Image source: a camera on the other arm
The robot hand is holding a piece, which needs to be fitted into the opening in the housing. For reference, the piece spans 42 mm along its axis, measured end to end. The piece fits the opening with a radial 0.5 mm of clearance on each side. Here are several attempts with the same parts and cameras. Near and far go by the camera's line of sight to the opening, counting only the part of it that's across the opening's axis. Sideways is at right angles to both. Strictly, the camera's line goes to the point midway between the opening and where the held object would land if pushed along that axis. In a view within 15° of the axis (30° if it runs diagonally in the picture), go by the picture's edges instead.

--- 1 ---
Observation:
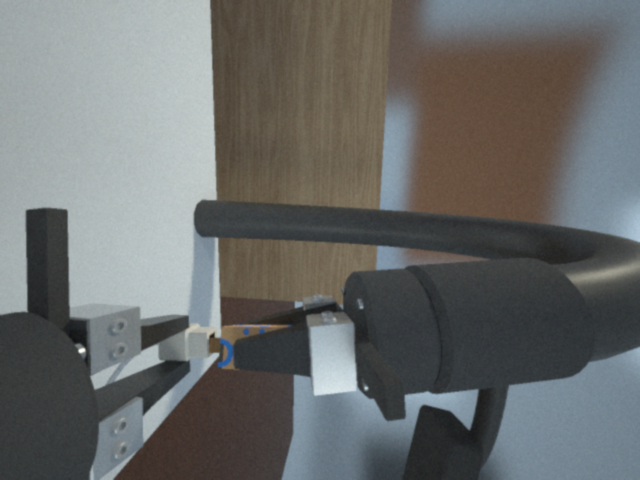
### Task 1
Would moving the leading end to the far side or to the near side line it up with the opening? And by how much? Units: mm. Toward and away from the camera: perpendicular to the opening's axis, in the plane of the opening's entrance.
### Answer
0.6 mm to the far side
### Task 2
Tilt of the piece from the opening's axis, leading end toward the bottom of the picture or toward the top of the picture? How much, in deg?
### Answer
0°
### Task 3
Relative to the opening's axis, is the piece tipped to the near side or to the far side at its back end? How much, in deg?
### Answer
1° to the near side
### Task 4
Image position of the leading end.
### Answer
(211, 344)
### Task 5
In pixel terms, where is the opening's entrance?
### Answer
(212, 341)
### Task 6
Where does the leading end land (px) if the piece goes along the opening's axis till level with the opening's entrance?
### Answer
(211, 344)
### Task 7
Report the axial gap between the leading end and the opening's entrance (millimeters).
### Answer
0.2

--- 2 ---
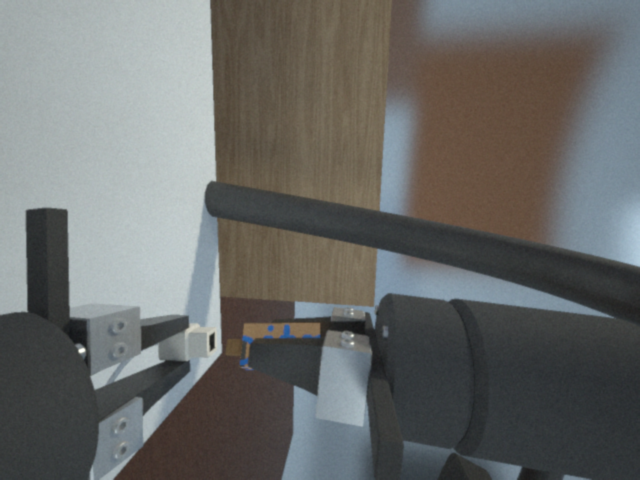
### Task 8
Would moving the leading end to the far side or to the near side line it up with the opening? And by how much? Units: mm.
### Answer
4.8 mm to the far side
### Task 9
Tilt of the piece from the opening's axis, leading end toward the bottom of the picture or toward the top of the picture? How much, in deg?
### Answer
2° down
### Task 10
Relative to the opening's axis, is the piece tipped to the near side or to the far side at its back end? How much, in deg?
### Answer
10° to the far side
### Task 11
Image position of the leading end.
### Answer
(227, 347)
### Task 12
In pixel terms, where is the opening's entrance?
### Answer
(212, 341)
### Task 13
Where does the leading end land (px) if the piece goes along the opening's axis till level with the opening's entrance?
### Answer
(206, 347)
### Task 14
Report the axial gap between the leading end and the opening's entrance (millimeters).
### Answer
10.1

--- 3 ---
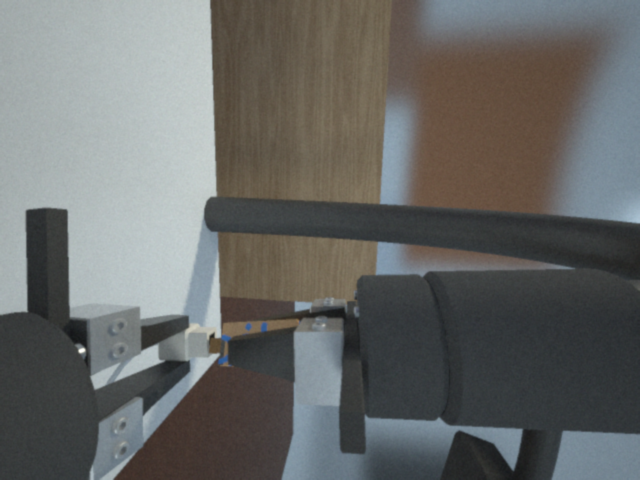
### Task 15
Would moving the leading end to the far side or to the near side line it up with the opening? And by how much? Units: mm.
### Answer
2.8 mm to the far side
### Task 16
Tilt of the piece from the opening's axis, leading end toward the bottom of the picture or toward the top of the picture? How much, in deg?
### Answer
3° down
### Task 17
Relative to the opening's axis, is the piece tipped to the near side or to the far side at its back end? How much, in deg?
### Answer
1° to the far side
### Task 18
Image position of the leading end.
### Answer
(211, 346)
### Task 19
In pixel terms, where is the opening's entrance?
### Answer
(212, 341)
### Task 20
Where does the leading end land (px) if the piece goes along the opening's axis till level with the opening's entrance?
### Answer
(208, 346)
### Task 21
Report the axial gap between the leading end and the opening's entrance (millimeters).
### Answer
1.4
